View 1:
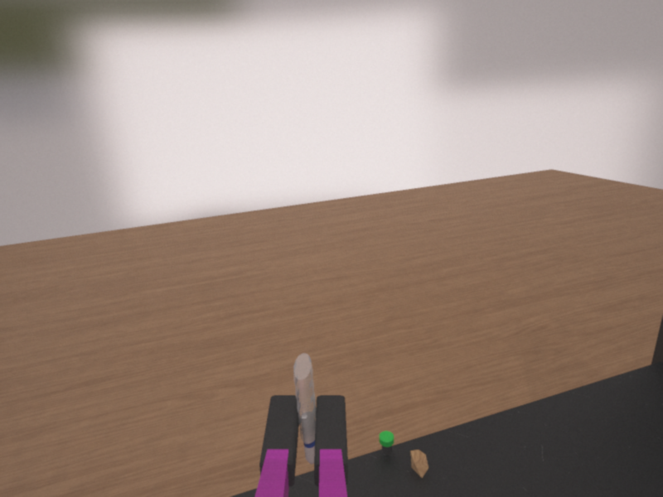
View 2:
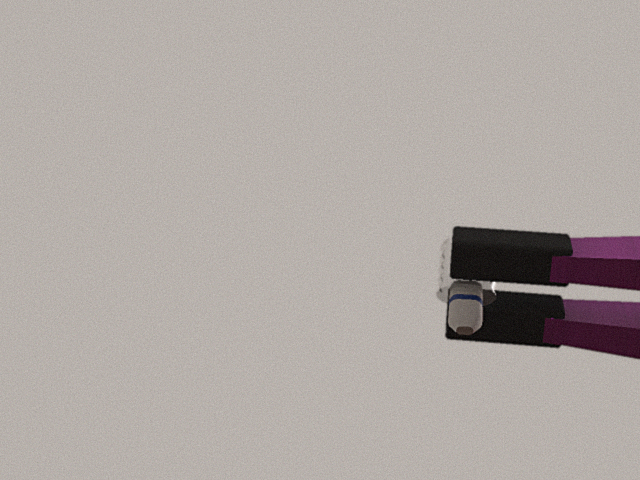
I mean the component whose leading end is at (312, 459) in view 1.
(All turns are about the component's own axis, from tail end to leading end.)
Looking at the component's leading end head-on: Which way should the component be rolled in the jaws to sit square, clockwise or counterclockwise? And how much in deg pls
2 deg clockwise

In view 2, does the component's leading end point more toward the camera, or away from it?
Toward
